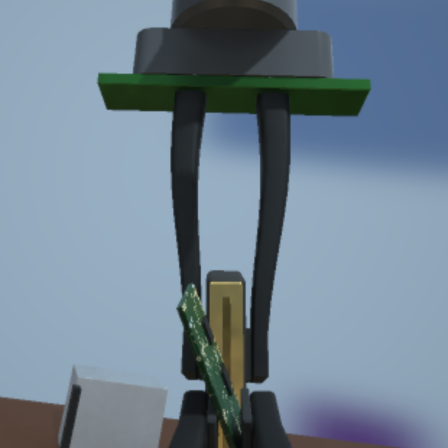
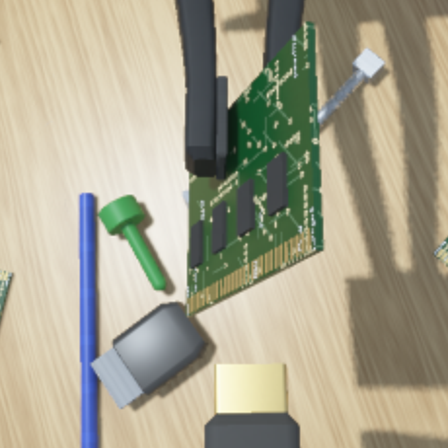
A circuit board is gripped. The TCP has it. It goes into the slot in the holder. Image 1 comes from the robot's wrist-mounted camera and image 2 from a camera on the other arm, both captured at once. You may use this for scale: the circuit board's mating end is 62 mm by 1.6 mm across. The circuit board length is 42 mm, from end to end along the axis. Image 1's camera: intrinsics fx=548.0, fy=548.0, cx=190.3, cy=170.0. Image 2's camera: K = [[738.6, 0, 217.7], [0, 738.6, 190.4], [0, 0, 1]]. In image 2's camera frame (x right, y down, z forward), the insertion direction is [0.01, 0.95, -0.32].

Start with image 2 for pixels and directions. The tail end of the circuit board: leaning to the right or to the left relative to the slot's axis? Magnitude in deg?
1° right

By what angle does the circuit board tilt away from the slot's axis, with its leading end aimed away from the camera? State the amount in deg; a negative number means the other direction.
-1

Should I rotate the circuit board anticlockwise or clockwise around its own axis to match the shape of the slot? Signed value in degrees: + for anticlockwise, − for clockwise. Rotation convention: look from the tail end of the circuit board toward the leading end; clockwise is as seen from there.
-21

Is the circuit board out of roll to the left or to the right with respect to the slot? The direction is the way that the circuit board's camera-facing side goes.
right

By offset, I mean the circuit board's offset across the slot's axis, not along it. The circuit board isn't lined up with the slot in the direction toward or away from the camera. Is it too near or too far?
Too near

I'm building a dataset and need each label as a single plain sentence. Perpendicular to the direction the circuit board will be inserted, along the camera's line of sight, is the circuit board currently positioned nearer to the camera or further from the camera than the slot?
It is positioned nearer to the camera.

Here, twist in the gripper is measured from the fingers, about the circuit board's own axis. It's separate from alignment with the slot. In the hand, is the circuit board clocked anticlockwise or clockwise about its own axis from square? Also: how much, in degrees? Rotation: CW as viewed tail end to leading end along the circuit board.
20° anticlockwise
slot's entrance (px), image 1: [226, 394]
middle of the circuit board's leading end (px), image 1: [228, 381]
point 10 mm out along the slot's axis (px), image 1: [227, 404]
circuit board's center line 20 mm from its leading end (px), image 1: [228, 404]
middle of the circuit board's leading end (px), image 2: [241, 290]
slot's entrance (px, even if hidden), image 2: [243, 381]
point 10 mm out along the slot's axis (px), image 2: [242, 330]
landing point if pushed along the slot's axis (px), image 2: [244, 378]
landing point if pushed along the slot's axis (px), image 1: [226, 367]

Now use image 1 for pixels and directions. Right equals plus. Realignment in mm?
-1 mm

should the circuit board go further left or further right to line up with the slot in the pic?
further left
